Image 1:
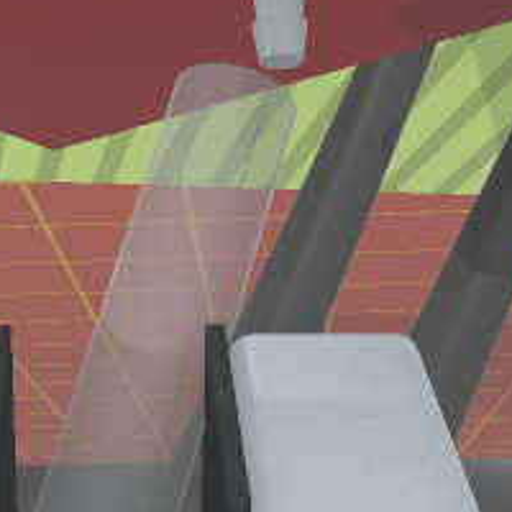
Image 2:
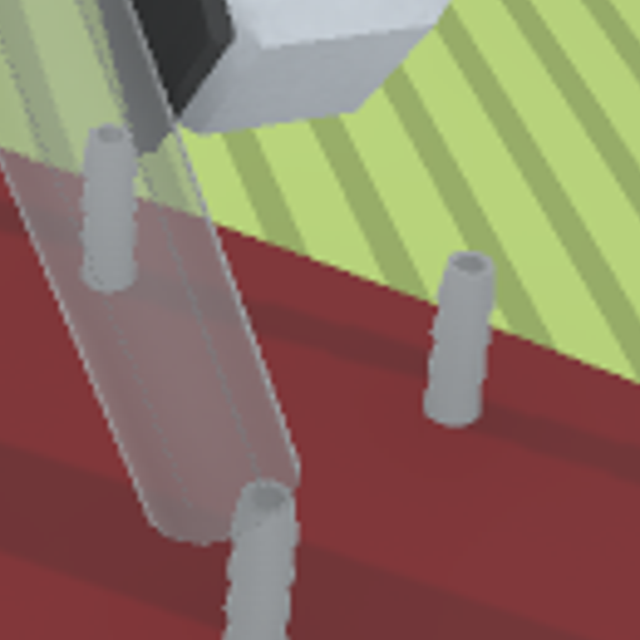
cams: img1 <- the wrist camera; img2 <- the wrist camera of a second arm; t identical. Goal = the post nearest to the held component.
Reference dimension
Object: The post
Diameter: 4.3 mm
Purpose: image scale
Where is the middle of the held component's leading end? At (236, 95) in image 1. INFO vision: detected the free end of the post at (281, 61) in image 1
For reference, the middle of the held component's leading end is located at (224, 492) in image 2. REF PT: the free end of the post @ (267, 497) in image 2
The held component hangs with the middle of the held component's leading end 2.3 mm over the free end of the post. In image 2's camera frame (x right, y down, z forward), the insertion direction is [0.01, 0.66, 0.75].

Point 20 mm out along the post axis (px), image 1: (288, 312)
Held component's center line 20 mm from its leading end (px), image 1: (165, 322)
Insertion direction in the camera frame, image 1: [0.00, -0.97, 0.23]
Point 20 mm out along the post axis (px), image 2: (286, 232)
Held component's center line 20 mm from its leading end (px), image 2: (120, 223)
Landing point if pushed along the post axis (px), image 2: (222, 520)
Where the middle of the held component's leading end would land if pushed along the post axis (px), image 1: (236, 67)
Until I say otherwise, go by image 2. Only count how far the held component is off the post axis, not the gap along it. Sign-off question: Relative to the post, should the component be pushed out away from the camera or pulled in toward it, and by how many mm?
Out away from the camera, 2 mm
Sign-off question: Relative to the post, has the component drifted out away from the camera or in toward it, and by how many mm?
In toward the camera, 2 mm
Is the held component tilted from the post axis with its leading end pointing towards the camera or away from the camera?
Towards
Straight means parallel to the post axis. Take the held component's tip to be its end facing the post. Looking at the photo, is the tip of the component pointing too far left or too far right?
It's pointing too far right.
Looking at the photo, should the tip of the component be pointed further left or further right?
It should be pointed further left.
